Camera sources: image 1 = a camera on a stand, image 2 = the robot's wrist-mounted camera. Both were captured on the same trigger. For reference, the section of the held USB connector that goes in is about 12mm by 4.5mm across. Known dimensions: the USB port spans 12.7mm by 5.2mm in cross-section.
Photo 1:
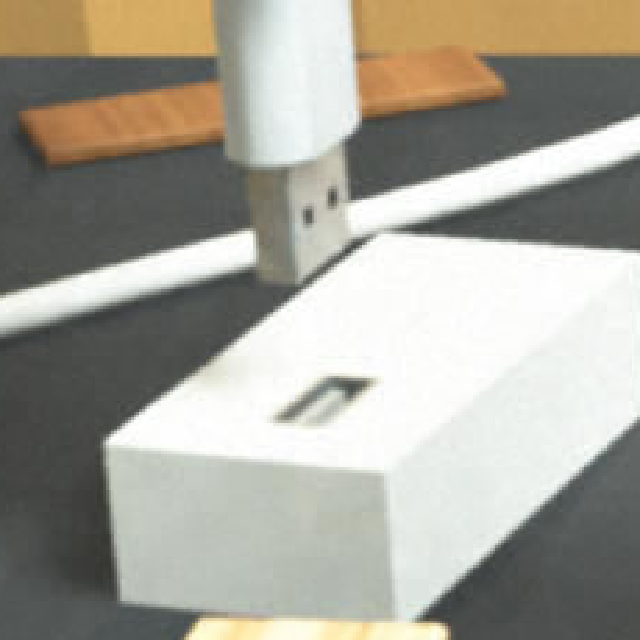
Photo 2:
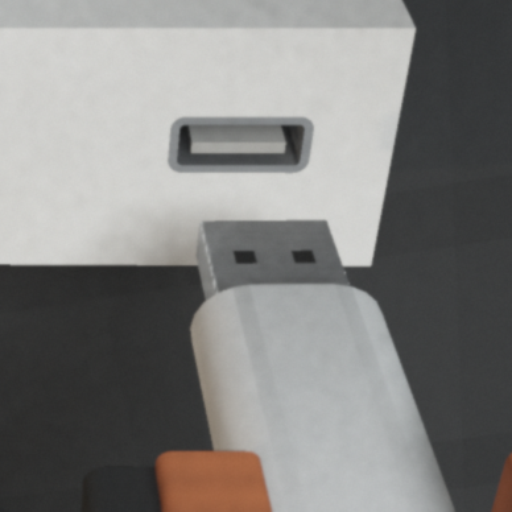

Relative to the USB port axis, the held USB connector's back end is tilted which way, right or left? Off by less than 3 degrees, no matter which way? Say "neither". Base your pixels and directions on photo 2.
neither

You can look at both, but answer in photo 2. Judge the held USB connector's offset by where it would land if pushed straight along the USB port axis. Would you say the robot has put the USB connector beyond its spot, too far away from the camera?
Yes
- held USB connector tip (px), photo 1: [304, 261]
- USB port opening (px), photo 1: [324, 400]
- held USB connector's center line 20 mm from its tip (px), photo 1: [286, 61]
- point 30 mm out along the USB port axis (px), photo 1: [299, 102]
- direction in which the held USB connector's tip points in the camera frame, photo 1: [0.09, 0.89, 0.44]
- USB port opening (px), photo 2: [240, 145]
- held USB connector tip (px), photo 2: [260, 237]
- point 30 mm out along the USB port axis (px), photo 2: [290, 345]
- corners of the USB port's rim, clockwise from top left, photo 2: [179, 124], [305, 124], [299, 165], [176, 165]
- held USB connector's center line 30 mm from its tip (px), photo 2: [329, 478]
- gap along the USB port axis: 14.1 mm
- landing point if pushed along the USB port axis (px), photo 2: [239, 152]
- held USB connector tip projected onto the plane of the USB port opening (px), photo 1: [316, 399]

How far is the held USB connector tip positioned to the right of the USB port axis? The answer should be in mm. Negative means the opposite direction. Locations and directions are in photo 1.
-0.8

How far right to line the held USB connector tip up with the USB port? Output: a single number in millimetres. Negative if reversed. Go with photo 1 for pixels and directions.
0.8
